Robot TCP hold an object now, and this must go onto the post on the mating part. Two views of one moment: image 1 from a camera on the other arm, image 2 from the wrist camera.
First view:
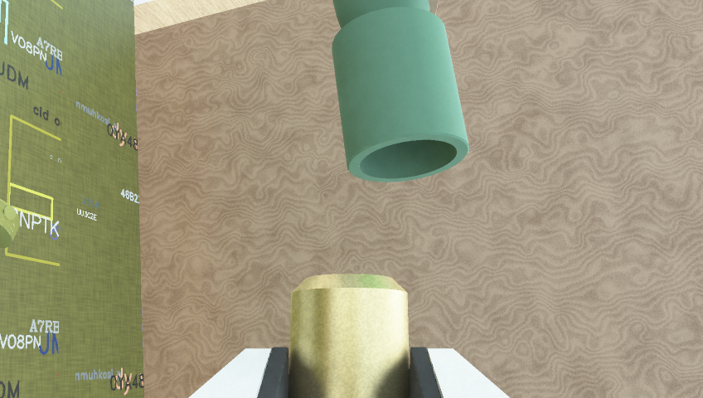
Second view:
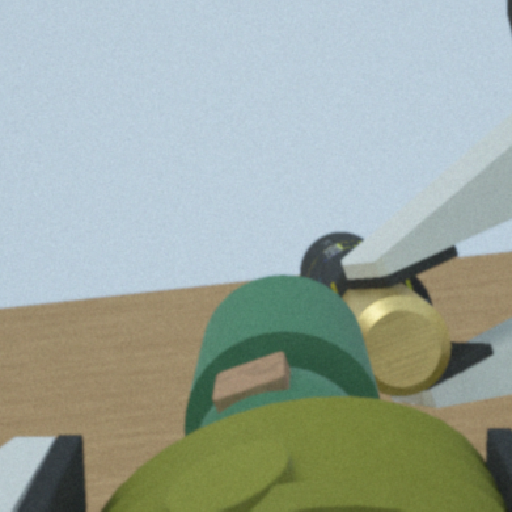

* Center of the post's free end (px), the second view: (402, 348)
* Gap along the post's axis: 22.9 mm
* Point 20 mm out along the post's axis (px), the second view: (425, 376)
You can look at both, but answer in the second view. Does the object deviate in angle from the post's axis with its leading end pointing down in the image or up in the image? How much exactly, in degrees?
Up, 7.9°
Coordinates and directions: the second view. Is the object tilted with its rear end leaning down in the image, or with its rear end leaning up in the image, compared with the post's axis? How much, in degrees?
Down, 7.9°
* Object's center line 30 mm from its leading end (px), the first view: (384, 16)
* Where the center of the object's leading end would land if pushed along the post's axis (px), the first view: (411, 291)
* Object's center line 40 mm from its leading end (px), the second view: (285, 499)
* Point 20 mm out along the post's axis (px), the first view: (349, 143)
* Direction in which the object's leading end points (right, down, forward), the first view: [0.12, 0.94, -0.32]
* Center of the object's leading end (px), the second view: (283, 353)
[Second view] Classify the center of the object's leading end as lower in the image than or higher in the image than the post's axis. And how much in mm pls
Higher, 3.9 mm
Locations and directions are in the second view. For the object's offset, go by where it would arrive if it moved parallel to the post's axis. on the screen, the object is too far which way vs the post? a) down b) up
b
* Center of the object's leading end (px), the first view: (408, 160)
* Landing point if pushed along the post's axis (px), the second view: (278, 324)
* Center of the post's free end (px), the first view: (349, 279)
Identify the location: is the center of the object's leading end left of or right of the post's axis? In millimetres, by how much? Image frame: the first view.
Right, 9.4 mm
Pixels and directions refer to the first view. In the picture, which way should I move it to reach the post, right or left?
left
